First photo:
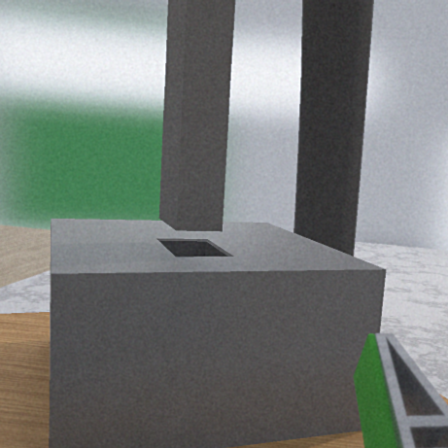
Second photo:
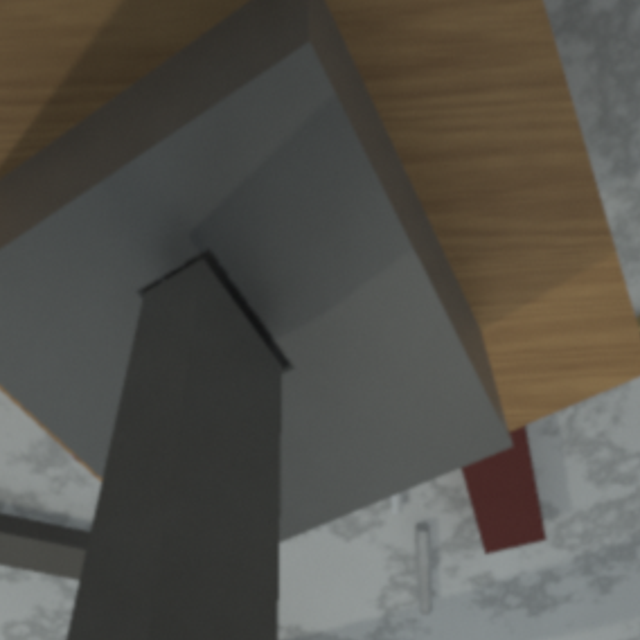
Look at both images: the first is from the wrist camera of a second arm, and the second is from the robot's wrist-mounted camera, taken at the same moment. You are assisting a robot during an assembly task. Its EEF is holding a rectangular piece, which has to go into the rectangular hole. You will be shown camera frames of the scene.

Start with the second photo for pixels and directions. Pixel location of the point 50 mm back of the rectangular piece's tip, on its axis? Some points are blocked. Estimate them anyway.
(197, 502)
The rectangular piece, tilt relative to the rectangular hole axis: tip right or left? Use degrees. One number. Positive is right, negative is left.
0
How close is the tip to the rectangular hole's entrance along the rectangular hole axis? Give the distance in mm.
8.2 mm
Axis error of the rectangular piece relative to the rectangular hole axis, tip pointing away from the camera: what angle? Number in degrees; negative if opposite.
0
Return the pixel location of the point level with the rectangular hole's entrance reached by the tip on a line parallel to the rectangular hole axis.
(218, 309)
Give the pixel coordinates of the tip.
(216, 331)
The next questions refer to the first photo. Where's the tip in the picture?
(188, 224)
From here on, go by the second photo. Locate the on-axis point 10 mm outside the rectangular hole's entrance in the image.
(216, 357)
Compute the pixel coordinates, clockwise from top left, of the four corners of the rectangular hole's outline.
(141, 291), (208, 251), (291, 366), (228, 398)
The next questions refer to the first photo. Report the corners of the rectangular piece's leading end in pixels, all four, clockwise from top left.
(159, 218), (199, 219), (222, 231), (176, 230)
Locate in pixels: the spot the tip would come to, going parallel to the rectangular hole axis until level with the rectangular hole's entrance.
(187, 249)
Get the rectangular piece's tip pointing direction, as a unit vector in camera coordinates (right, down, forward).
[-0.07, 0.99, 0.14]
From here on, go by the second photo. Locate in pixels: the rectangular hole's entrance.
(219, 330)
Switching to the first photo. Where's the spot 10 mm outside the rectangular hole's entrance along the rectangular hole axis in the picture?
(194, 217)
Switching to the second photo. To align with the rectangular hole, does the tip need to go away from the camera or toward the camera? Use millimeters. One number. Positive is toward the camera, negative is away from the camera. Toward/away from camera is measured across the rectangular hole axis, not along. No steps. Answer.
-5.1
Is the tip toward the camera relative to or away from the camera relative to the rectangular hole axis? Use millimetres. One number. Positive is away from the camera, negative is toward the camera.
-5.1
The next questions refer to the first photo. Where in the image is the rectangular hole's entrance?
(193, 247)
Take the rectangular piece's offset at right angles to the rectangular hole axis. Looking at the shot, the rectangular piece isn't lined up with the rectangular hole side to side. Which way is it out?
Left
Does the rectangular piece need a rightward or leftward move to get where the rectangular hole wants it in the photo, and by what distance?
Rightward, 1.7 mm
